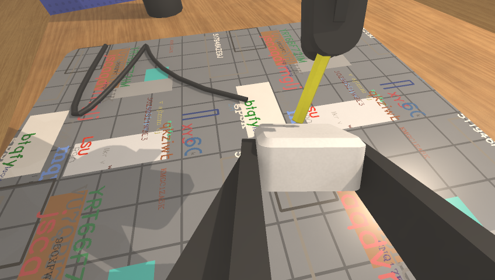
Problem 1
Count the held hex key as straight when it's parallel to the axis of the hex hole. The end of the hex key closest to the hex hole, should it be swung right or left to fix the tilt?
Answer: It should be swung right.
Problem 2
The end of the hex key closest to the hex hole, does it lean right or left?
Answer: It leans left.
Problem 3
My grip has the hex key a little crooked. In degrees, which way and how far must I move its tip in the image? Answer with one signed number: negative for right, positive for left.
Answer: -17°
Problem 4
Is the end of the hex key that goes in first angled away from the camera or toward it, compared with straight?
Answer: away
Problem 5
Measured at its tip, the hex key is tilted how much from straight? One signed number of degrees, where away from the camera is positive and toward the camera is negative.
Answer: +11°
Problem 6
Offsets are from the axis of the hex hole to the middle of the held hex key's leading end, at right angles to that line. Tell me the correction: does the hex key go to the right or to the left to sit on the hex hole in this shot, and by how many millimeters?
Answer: To the left, 3 millimeters
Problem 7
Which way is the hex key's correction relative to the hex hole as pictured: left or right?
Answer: Left
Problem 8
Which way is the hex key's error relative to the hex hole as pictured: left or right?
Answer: Right
